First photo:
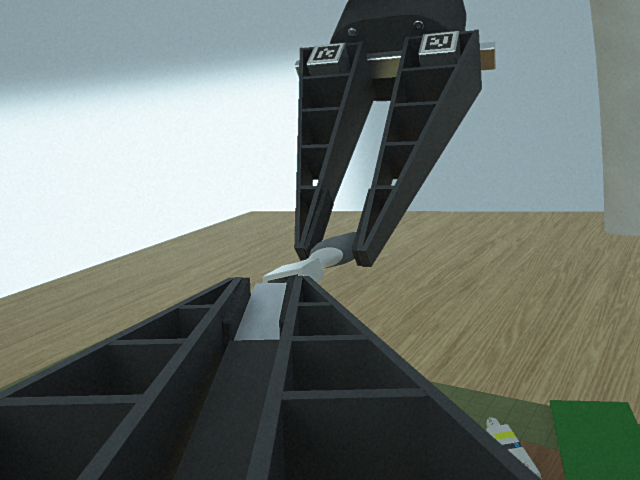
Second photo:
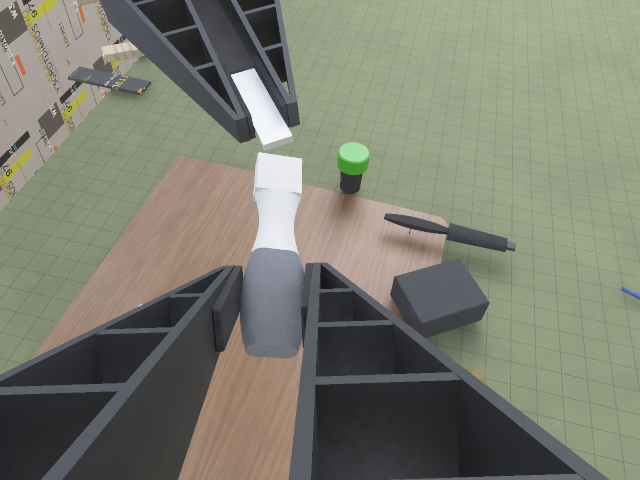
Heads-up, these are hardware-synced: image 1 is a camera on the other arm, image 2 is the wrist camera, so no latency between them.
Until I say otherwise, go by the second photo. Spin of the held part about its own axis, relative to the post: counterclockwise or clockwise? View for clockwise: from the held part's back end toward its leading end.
Clockwise
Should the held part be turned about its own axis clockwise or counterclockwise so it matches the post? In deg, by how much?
Counterclockwise, 16°
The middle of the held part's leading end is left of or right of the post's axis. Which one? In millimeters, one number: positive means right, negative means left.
-2.8
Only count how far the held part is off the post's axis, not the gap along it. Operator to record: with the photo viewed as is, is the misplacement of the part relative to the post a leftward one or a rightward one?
Leftward
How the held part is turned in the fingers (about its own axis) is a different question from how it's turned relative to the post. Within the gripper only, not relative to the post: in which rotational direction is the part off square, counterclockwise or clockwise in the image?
Clockwise
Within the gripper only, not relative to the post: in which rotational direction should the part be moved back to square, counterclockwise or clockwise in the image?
Counterclockwise
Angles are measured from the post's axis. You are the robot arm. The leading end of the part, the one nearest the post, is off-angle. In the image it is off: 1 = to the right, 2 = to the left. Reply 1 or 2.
1
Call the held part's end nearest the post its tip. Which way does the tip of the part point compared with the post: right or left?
Right
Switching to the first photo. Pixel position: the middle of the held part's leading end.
(283,282)
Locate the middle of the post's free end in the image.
(273,287)
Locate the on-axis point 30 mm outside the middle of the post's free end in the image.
(280,260)
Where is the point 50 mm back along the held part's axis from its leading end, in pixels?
(337,250)
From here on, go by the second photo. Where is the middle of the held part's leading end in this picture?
(278,162)
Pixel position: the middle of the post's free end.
(278,143)
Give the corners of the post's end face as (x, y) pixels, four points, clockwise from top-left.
(263,144), (292,135), (293,141), (264,150)
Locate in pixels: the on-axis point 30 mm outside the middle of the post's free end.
(311,205)
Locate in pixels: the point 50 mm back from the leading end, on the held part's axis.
(273,298)
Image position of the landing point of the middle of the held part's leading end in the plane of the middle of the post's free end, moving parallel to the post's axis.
(271,147)
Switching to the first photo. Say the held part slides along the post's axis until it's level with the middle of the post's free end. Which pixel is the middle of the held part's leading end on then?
(282,290)
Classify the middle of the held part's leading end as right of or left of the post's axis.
Right
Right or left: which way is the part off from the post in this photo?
It's off to the right.
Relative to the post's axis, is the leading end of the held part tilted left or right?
Left
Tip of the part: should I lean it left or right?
Right.
